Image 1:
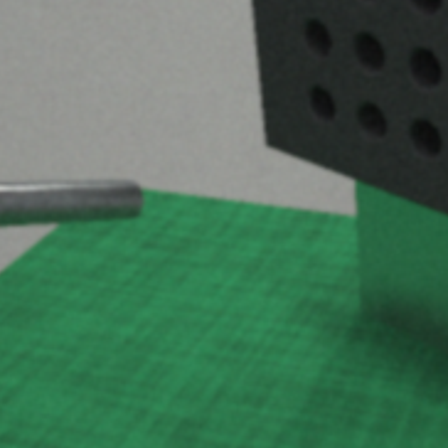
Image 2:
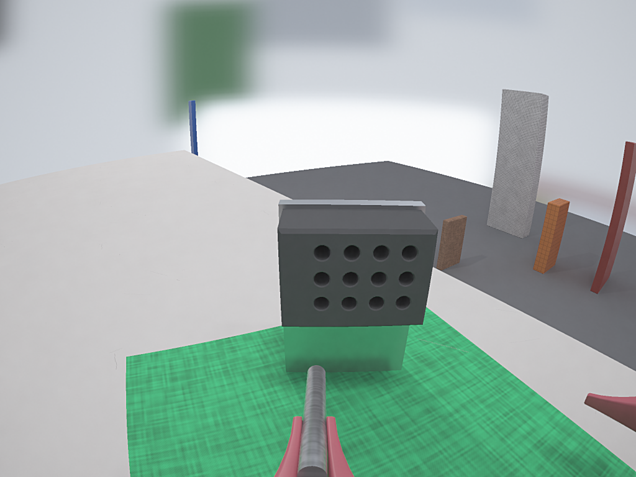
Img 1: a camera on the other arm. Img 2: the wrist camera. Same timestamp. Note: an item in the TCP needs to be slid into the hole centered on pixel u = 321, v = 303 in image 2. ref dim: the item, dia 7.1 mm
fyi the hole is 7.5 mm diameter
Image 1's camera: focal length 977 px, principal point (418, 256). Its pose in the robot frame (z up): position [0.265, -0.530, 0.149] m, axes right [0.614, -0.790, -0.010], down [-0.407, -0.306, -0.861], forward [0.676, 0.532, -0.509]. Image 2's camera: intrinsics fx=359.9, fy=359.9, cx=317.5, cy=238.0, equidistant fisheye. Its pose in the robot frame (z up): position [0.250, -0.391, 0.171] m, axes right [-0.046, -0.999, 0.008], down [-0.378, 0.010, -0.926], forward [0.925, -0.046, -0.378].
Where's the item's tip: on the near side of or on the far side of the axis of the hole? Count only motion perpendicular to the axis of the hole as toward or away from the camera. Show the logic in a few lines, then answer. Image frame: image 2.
Image 2: tip at (316, 373), hole at (321, 303)
Image 1: tip at (131, 199), hole at (320, 105)
Let g be the gap along the axis, d the offset away from image 2's camera, and s the offset to the right in image 2
s ≈ -2.6 mm
In image 2 it looks 27.5 mm out along the axis: 0.54 g + 0.84 d + 0.01 s = 27.5
In image 1 it looks 36.9 mm out along the axis: 0.77 g + 0.3 d - 0.57 s = 36.9
Solving: g = 44.3 mm, d = 4.3 mm
Answer: Far side
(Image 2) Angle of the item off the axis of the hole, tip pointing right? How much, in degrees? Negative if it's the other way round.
1
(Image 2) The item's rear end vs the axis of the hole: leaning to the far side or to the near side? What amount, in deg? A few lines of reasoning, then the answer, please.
If it were straight, the item would be seen about 44° from end-on
It's seen about 24° from end-on
Its rear end leans 44 - 24 = 20° to the near side, so its tip points to the far side
Answer: 20° to the near side
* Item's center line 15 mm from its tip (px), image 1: (52, 202)
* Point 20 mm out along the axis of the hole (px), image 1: (245, 136)
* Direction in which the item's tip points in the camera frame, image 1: [0.63, -0.08, 0.78]
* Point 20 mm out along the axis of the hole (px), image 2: (322, 328)
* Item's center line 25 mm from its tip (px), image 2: (315, 403)
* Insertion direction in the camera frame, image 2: [-0.01, -0.38, 0.93]
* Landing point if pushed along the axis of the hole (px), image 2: (316, 311)
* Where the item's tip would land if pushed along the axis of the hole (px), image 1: (313, 122)
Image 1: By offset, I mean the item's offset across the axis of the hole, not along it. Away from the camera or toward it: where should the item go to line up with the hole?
Toward it
